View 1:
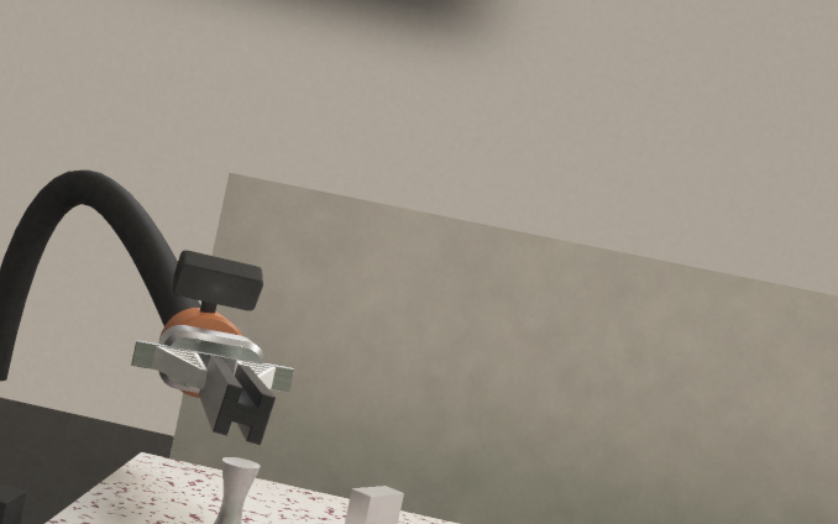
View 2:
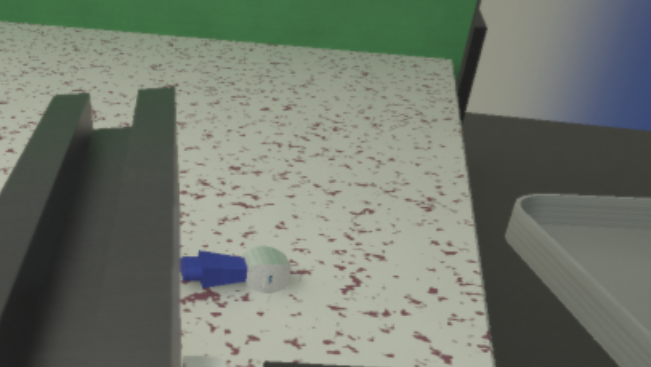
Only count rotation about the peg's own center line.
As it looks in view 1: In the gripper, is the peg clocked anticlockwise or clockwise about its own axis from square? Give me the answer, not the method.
Clockwise
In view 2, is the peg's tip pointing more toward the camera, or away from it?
Away
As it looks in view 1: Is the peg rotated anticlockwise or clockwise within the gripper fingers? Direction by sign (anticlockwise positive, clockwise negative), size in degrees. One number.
-6
